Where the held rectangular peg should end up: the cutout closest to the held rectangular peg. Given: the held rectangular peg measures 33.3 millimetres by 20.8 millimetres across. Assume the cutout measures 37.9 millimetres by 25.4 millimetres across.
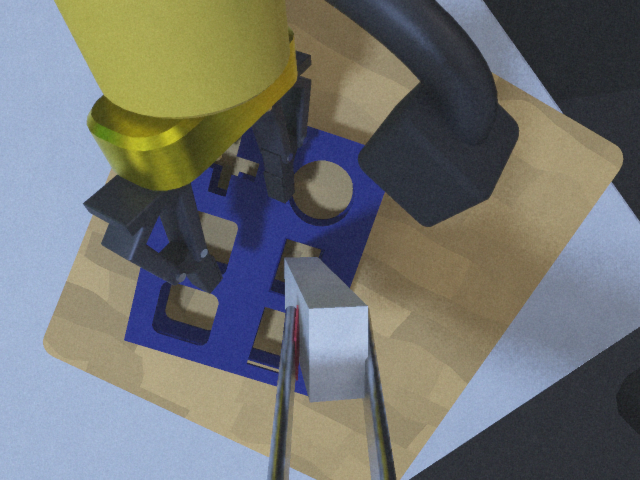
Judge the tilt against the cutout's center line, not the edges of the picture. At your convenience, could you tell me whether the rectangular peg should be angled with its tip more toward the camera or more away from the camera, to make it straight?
Toward
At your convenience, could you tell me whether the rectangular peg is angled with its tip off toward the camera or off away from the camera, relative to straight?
Away
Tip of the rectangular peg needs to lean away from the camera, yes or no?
No
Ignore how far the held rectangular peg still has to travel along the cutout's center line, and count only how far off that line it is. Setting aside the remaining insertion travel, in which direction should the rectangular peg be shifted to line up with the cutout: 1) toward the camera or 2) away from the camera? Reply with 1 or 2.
1
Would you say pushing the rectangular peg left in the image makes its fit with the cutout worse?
No
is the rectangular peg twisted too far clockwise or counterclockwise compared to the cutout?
counterclockwise
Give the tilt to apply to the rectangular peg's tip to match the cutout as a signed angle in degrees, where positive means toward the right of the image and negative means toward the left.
+8°
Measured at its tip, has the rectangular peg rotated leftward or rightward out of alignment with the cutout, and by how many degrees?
Leftward, 8°
